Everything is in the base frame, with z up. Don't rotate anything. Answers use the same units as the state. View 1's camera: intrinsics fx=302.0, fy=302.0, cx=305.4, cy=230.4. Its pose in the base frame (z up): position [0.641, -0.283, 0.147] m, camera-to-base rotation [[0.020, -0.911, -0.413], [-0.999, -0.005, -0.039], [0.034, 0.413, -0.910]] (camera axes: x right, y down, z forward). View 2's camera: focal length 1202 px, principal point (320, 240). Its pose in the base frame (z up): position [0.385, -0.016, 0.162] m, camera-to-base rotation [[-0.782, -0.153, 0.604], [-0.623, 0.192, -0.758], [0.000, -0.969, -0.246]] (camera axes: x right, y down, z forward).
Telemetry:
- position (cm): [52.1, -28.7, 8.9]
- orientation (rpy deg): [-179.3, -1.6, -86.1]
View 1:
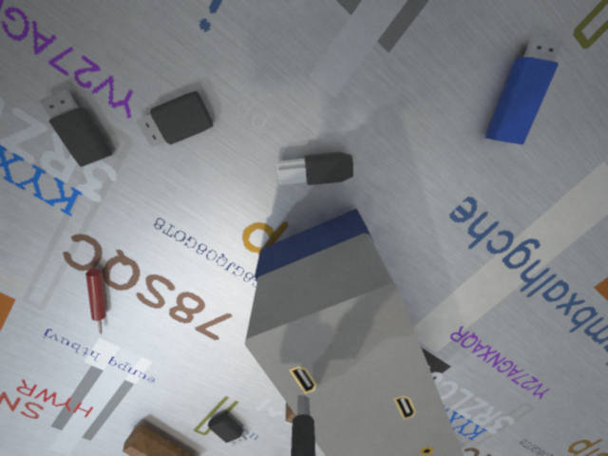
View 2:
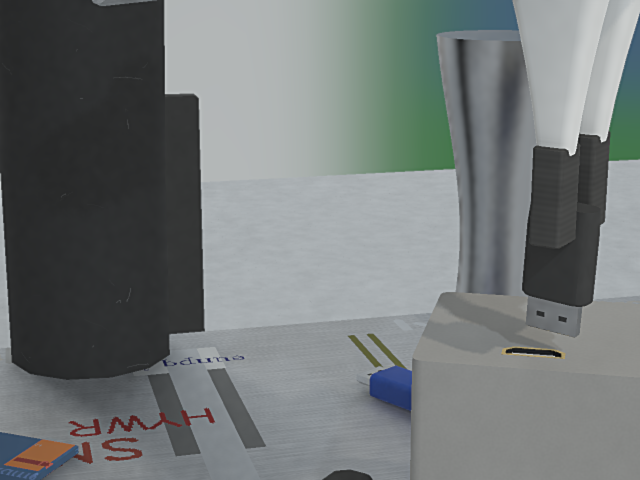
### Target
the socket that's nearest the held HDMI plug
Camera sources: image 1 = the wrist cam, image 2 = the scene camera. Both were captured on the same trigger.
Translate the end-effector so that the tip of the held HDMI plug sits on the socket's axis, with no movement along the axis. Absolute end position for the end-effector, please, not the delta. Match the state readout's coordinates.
[52.7, -28.7, 8.9]
